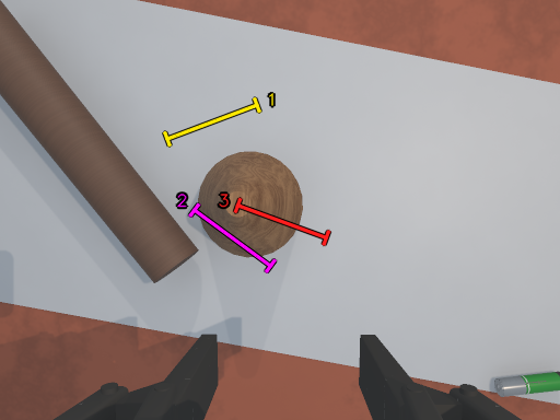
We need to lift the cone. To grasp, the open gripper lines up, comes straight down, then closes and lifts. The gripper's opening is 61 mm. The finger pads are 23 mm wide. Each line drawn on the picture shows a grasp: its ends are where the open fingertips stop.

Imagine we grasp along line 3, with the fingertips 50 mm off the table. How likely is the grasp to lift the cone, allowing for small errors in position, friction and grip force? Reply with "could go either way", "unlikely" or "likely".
unlikely
